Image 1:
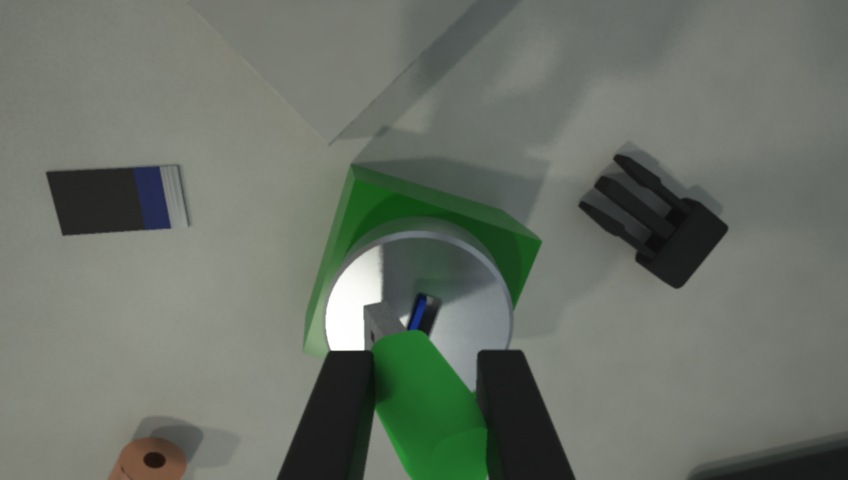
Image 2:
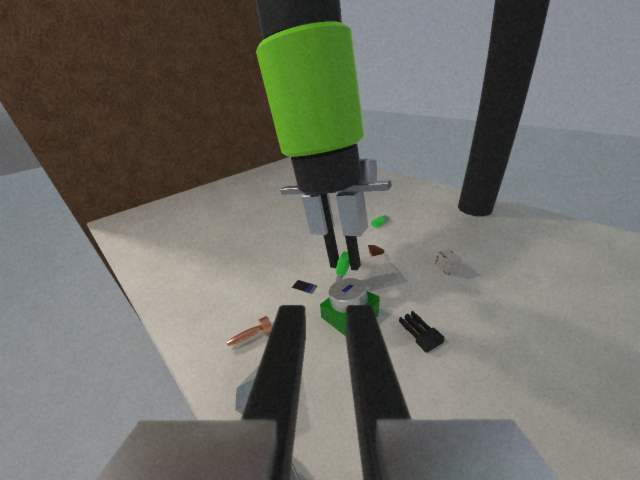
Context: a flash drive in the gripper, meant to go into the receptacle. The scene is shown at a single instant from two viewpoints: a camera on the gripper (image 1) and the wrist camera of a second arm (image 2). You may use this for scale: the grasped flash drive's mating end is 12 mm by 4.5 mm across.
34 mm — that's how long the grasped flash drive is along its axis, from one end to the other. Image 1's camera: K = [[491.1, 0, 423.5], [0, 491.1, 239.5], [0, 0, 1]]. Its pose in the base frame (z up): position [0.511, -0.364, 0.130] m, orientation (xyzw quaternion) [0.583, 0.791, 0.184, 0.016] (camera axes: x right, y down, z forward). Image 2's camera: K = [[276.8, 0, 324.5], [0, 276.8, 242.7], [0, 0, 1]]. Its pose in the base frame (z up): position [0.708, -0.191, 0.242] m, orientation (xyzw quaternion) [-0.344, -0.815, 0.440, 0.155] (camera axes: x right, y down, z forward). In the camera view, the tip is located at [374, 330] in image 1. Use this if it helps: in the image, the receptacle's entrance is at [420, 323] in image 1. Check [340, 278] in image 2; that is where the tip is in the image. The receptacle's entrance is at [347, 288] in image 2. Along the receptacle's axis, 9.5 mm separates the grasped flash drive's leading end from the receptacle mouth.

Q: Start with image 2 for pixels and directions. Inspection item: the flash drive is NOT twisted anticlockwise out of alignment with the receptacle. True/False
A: False
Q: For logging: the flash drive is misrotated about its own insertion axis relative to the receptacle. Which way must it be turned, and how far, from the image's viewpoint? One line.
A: clockwise 19 degrees
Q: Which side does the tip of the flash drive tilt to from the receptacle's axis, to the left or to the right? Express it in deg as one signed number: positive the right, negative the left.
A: -16
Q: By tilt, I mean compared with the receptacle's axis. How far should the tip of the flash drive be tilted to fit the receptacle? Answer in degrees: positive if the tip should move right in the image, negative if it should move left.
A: +16°
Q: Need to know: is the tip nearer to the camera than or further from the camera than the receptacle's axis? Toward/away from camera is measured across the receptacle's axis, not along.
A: Further
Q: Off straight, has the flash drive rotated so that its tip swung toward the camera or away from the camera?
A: Away from the camera
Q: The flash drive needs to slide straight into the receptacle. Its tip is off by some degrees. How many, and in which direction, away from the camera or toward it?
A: 20 degrees, away from the camera.
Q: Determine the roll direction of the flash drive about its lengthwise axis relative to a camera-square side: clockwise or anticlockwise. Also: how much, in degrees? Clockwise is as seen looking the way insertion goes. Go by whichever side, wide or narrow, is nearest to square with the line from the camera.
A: Unclear from this view: probably between 39° clockwise and 4° clockwise. I'd look again from closer, or from another side.
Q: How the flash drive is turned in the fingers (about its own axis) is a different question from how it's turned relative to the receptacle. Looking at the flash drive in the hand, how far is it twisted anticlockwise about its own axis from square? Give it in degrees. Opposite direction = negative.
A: -2
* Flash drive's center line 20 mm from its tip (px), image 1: [417, 397]
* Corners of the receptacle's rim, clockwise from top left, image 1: [418, 293], [441, 300], [422, 353], [399, 346]
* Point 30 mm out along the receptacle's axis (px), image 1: [419, 408]
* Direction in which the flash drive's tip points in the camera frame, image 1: [-0.40, -0.36, 0.84]
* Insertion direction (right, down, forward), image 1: [0.00, -0.25, 0.97]
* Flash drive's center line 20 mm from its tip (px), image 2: [343, 265]
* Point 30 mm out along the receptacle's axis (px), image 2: [342, 263]
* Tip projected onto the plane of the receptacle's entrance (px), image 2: [341, 285]
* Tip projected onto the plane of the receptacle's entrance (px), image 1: [379, 310]
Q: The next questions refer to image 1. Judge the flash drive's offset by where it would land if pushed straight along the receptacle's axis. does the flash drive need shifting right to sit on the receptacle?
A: yes
